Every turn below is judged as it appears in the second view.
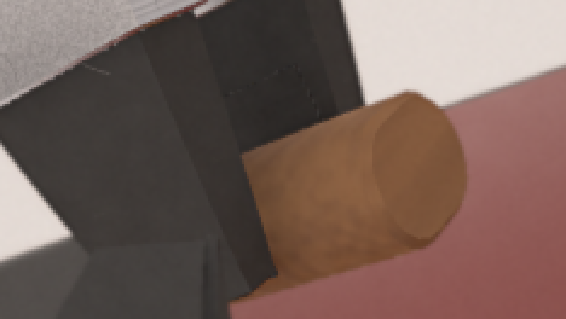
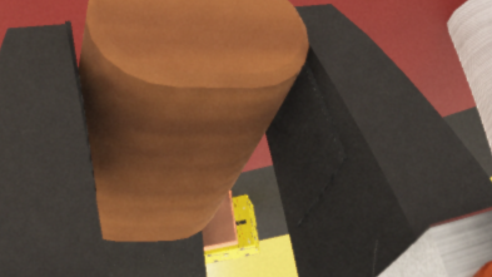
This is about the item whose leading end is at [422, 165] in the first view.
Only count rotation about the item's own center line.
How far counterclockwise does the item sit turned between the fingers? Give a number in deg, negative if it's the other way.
-5
